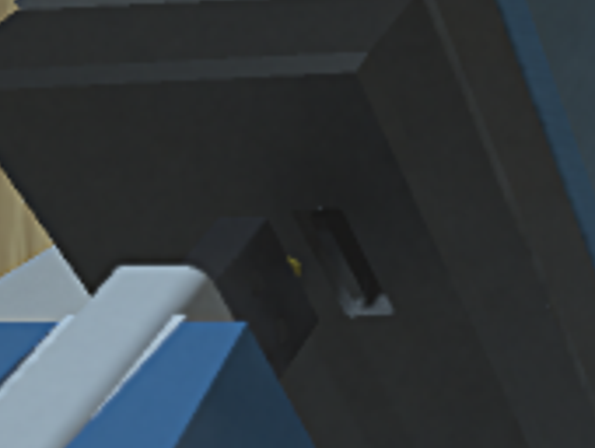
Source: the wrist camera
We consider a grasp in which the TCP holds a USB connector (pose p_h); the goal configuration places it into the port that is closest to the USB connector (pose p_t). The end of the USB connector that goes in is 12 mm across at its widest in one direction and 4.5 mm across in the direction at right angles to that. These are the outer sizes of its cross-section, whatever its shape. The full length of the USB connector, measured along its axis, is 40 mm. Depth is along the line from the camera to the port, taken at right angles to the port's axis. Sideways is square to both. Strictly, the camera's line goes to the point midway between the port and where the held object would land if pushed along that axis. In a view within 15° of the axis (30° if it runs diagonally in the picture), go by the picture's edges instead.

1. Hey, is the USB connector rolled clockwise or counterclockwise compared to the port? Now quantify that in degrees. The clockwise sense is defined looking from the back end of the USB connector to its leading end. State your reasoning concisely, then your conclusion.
Across its leading end, its midline runs from (243, 215) to (298, 320)
Matched to the port, that would run from (240, 215) to (301, 320)
So it's rolled about 3° clockwise
Answer: 3° clockwise
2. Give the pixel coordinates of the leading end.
(271, 269)
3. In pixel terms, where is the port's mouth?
(344, 263)
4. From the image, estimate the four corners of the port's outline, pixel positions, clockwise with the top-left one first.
(289, 210), (340, 208), (394, 314), (347, 316)
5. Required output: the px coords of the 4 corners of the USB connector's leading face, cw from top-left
(218, 215), (268, 215), (321, 320), (274, 320)
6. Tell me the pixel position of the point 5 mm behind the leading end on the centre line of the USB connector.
(247, 302)
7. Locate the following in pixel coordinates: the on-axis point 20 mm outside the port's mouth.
(251, 400)
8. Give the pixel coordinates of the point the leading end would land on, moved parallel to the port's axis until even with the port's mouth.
(287, 248)
